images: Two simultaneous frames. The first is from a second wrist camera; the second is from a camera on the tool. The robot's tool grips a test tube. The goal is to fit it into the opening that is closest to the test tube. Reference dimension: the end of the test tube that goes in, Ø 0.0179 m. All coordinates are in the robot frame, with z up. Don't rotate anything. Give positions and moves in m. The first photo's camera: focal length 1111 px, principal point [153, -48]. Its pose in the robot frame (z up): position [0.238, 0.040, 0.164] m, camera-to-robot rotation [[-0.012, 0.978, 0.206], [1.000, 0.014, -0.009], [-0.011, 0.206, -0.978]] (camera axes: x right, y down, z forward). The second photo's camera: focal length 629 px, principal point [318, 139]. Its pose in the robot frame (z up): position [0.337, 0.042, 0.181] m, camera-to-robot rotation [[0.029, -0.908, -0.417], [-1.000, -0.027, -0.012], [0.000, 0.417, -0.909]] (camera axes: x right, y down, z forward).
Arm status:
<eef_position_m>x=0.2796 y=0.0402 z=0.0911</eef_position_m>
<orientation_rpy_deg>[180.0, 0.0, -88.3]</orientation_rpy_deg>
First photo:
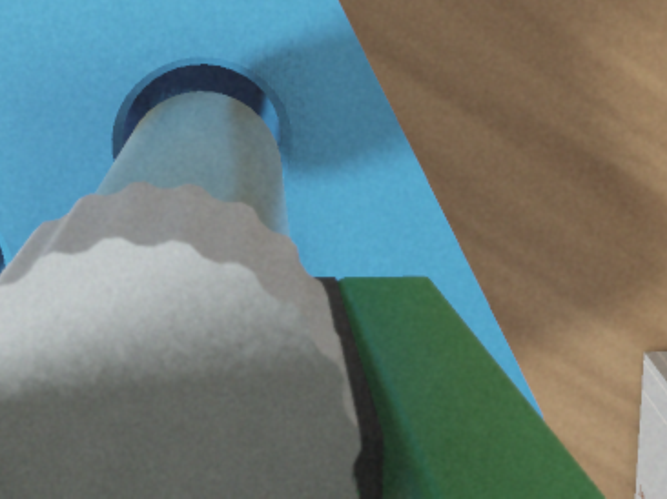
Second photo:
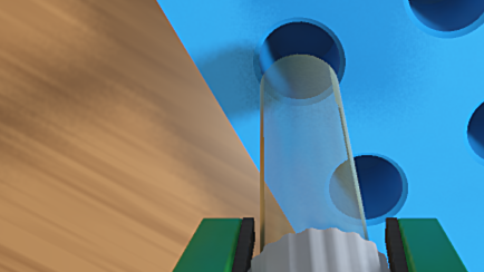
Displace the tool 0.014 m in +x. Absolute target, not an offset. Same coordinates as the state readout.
x=0.2936 y=0.0402 z=0.0911
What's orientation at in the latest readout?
[180.0, 0.0, -88.3]
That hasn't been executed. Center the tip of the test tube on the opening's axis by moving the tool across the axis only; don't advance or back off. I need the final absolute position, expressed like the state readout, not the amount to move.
x=0.2814 y=0.0405 z=0.0911
